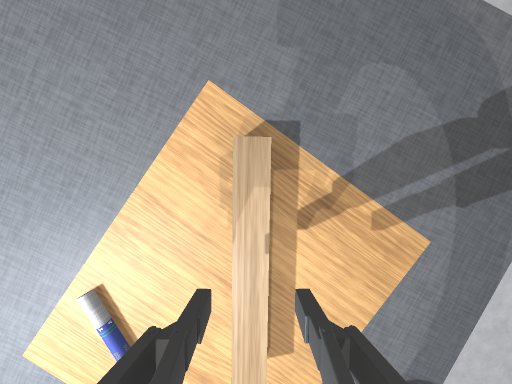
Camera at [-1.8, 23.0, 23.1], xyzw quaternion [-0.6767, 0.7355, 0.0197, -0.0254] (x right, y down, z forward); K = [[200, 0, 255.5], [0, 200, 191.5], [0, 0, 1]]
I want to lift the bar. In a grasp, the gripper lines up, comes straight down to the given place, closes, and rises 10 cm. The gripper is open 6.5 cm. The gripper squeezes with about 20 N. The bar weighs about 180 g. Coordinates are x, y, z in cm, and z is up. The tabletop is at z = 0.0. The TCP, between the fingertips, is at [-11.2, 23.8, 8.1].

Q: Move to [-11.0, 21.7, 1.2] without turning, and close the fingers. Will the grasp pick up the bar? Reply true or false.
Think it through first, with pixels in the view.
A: Open fingertips: [243, 259] and [301, 259]
Their height above the table: 1.2 cm
Way in: a finger hits the bar at [241, 275].
Answer: false

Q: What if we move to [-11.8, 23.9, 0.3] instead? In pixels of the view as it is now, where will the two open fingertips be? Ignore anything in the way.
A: [224, 265] and [280, 265]

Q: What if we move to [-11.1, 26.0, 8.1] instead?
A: [182, 301] and [266, 301]
